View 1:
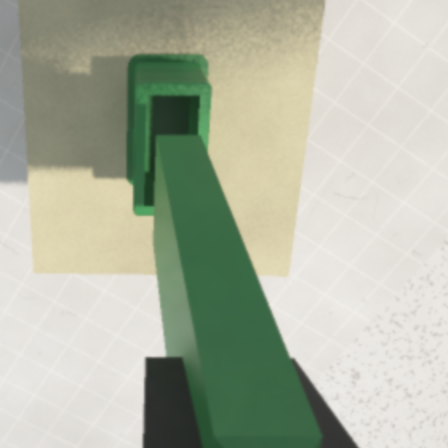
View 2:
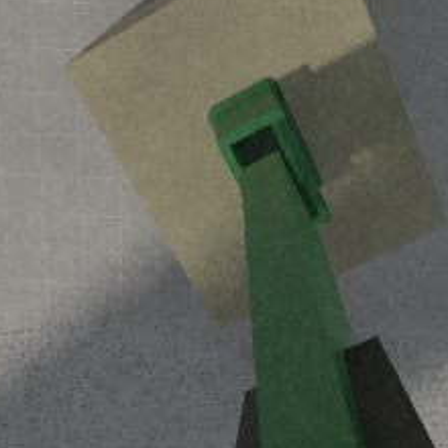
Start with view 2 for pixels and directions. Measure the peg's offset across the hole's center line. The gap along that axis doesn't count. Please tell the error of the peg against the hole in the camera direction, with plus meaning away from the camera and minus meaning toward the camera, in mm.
-2 mm
